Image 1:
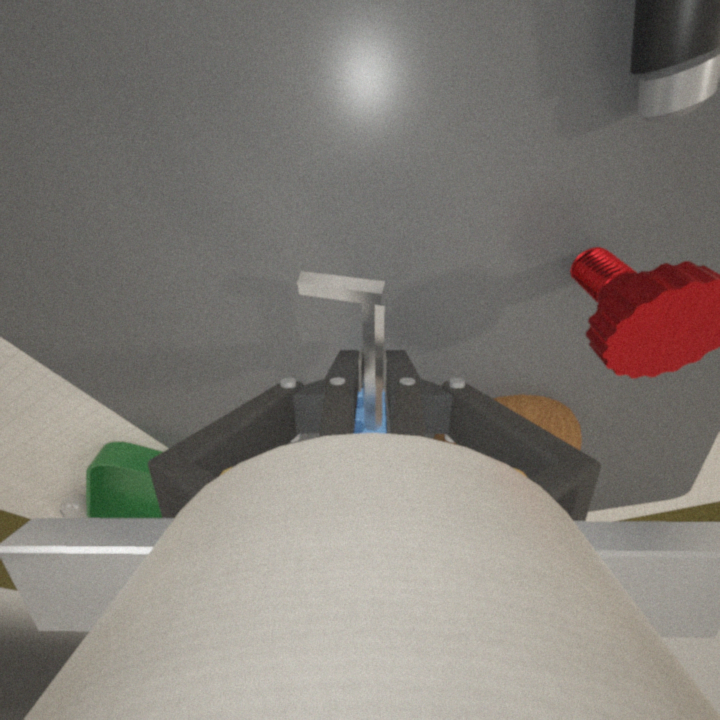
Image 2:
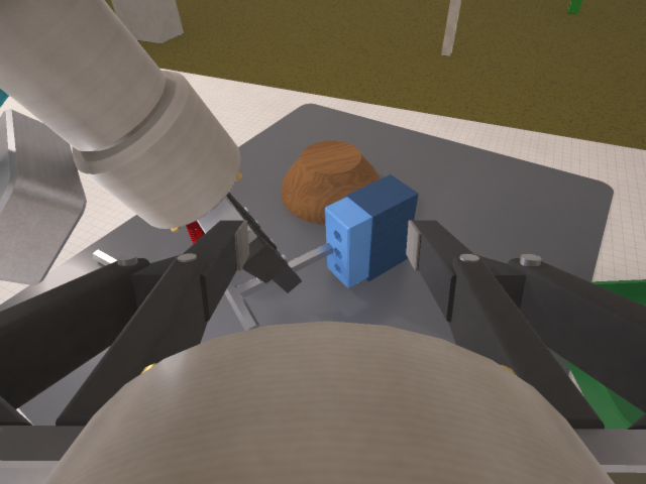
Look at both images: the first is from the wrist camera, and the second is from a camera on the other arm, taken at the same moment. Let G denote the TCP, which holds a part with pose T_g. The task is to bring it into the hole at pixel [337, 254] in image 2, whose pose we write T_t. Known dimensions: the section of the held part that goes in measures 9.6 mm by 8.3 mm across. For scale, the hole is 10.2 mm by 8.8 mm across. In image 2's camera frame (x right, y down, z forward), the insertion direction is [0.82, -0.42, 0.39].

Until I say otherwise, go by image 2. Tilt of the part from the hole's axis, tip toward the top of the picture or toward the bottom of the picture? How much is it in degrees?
Down, 1 deg

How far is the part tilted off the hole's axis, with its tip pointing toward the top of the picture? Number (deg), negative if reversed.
-1

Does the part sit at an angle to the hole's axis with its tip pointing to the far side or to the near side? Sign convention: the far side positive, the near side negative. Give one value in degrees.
-1

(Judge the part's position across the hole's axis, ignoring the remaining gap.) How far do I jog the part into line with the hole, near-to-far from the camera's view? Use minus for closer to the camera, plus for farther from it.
-6.1 mm

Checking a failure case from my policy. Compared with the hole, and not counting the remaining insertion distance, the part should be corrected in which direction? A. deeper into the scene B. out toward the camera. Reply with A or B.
B

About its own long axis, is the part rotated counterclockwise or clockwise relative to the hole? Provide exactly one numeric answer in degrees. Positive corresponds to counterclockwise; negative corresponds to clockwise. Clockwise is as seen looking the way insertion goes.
-16
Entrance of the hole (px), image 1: (355, 426)
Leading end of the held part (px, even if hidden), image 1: (373, 424)
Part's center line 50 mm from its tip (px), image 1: (372, 349)
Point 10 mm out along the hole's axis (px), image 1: (354, 414)
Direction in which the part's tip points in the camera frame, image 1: [0.02, 0.74, 0.67]
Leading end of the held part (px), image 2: (330, 247)
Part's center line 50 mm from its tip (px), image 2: (269, 277)
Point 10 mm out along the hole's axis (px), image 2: (326, 260)
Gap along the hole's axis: 0.3 mm
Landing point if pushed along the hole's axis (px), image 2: (330, 247)
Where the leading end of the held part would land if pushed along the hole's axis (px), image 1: (373, 424)

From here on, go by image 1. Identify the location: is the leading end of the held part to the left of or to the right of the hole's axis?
Right

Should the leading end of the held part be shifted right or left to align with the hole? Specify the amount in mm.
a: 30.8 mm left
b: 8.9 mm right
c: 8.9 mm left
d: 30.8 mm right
c
